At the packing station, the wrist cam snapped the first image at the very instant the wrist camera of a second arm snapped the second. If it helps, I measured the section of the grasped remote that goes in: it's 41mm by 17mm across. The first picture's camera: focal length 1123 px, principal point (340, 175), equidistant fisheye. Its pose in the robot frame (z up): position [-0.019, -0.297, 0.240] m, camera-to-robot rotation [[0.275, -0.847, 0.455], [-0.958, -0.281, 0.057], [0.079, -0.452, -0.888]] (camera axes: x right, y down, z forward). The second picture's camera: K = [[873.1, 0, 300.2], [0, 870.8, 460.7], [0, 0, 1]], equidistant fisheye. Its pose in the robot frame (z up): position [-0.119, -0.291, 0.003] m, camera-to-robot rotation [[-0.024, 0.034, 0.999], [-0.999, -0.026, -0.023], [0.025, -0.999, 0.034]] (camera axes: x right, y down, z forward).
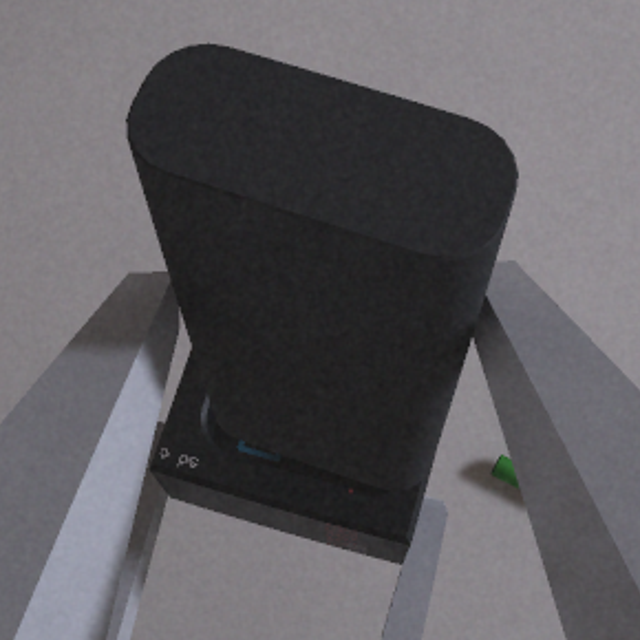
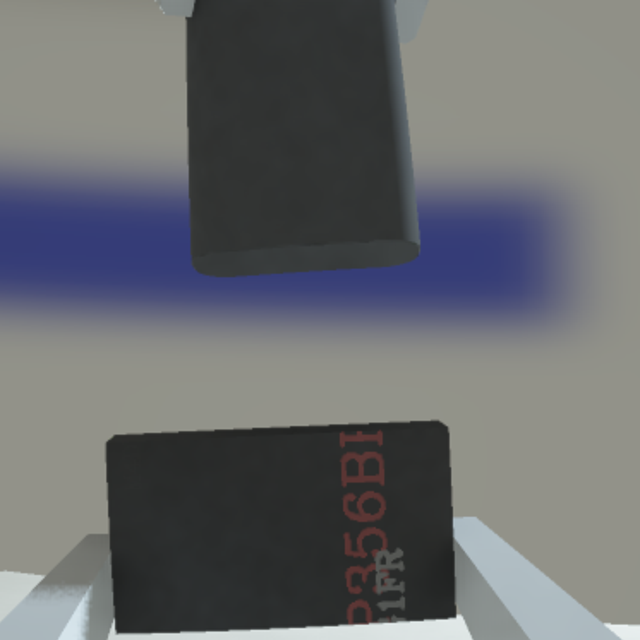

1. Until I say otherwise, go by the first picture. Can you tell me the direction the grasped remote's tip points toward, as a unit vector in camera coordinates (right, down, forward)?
[-0.01, 0.49, 0.87]
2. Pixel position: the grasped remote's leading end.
(325, 421)
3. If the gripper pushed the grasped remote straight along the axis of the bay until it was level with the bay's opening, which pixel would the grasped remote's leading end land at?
(326, 458)
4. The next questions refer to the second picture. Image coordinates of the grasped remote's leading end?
(306, 259)
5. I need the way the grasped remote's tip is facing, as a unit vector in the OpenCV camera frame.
[0.06, 1.00, -0.05]
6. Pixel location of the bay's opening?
(284, 431)
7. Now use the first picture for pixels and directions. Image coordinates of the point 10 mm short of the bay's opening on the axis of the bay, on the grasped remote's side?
(307, 416)
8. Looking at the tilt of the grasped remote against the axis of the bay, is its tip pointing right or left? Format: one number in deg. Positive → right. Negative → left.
-0.1
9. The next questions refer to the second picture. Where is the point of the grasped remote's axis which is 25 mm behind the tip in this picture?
(298, 133)
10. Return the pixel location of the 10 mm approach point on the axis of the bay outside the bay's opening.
(281, 376)
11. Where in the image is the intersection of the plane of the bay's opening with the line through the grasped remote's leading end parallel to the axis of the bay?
(314, 428)
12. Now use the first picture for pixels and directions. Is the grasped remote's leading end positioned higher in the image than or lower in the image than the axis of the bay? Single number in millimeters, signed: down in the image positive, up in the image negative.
6.3
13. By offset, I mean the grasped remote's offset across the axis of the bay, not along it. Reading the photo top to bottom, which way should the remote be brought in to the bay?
Toward the top
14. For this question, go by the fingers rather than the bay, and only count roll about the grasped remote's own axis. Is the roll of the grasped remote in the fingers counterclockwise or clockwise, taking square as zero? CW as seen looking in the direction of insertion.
clockwise
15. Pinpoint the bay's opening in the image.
(308, 429)
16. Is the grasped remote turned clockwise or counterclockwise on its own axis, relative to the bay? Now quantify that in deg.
3.6 degrees clockwise
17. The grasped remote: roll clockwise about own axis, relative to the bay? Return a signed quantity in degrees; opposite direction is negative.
3.6
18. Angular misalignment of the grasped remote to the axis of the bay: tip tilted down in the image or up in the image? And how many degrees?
2.5 degrees down
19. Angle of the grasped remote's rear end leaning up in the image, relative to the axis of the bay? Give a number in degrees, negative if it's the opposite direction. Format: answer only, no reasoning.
2.5
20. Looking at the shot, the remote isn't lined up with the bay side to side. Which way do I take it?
Left
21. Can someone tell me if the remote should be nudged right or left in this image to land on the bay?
It should be nudged left.
